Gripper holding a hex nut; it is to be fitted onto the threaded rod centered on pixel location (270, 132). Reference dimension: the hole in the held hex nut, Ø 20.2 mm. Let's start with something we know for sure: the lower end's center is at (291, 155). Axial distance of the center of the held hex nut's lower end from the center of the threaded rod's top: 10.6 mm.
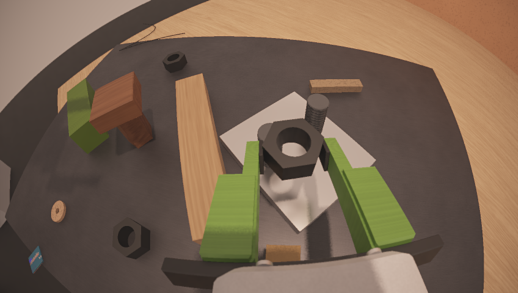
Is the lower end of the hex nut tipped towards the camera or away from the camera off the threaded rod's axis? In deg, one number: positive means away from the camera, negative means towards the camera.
1.2
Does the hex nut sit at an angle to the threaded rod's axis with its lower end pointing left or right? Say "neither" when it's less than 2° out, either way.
neither
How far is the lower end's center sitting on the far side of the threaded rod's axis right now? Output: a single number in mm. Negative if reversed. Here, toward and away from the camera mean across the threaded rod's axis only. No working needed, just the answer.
-26
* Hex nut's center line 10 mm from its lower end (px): (293, 147)
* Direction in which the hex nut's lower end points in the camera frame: [0.05, 0.53, 0.84]
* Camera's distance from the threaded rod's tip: 16.5 cm
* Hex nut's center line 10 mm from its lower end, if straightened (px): (292, 147)
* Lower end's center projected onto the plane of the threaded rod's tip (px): (290, 164)
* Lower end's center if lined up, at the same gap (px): (269, 123)
